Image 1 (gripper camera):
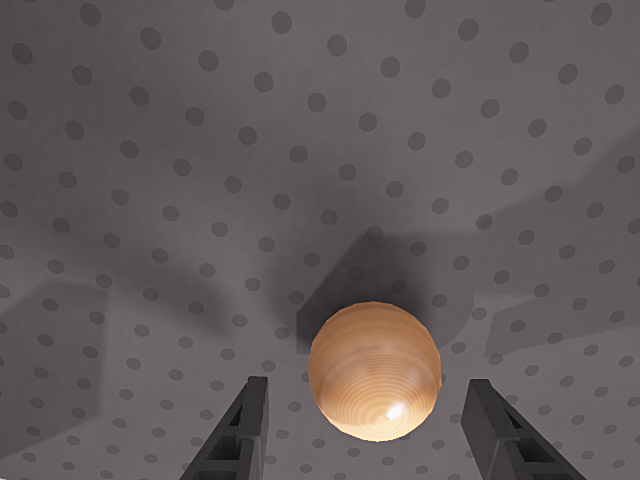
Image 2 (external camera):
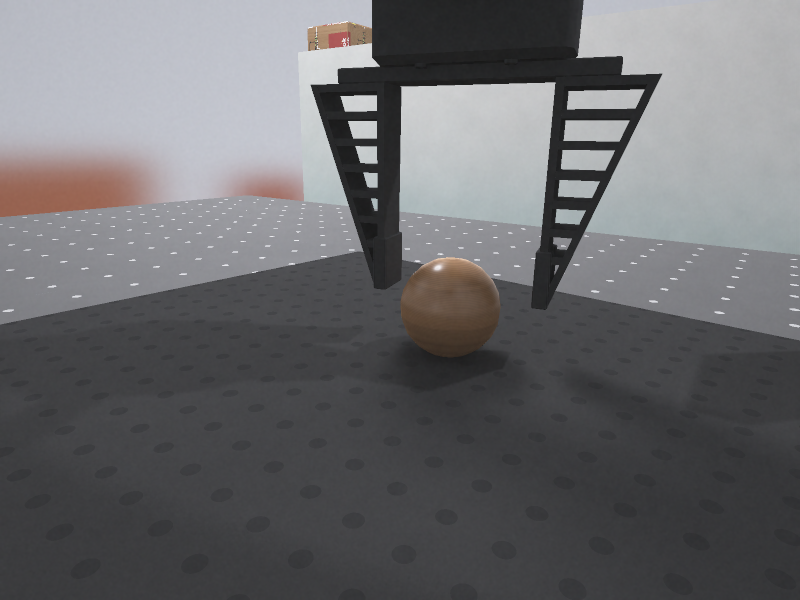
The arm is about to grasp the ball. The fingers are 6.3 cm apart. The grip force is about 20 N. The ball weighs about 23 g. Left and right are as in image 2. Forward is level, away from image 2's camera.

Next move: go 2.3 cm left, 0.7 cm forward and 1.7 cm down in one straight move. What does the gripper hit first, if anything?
The ball
